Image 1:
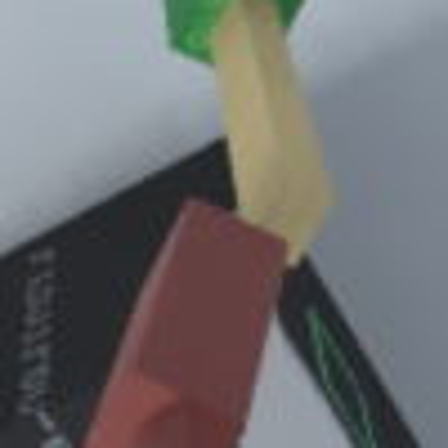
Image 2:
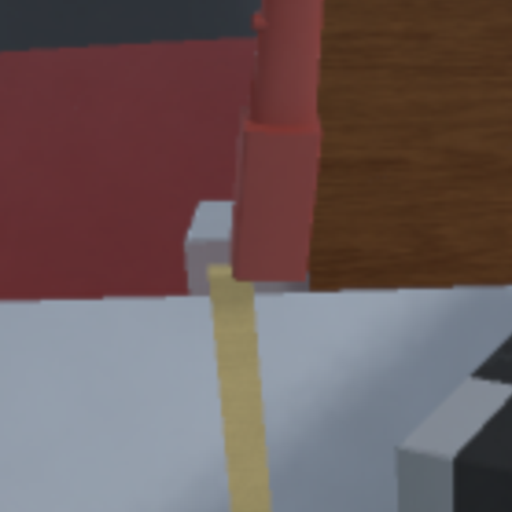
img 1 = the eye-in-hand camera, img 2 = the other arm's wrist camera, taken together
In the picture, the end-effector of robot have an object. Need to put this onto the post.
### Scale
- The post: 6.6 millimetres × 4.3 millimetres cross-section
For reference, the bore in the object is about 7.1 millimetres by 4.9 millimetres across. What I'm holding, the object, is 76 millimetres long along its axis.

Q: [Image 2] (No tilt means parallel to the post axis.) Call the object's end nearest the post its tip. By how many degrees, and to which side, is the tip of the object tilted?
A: 8° to the left
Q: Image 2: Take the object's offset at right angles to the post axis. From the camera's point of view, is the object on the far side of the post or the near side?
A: The near side
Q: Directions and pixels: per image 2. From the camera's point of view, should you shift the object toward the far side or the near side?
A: The far side
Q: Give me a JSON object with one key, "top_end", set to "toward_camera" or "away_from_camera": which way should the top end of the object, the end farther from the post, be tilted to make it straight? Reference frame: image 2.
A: {"top_end": "away_from_camera"}
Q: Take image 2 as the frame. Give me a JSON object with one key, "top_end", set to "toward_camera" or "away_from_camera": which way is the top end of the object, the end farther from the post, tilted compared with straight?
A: {"top_end": "toward_camera"}
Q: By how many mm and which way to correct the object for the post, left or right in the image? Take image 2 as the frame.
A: 5.6 mm left
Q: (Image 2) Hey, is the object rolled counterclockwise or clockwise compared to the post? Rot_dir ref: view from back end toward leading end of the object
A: counterclockwise
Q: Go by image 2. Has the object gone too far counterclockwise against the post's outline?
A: Yes
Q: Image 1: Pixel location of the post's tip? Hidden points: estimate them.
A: (289, 223)
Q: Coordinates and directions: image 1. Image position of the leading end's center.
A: (213, 270)
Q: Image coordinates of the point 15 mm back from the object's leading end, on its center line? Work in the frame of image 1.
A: (181, 376)
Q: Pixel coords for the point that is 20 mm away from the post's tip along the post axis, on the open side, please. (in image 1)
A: (319, 352)
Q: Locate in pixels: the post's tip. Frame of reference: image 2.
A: (230, 269)
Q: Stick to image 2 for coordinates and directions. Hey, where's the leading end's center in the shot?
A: (266, 267)
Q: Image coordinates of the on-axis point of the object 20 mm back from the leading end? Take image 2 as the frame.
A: (278, 148)
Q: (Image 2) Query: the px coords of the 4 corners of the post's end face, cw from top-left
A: (208, 265), (251, 262), (252, 273), (208, 276)
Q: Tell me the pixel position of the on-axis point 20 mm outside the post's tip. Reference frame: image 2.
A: (219, 144)
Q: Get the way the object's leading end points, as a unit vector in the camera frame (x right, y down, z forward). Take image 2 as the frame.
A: [-0.09, 0.85, 0.51]
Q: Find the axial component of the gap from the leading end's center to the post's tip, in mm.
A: 1.5
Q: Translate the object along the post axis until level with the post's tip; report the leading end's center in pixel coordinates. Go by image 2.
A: (267, 276)
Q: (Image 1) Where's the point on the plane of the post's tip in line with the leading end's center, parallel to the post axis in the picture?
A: (212, 261)
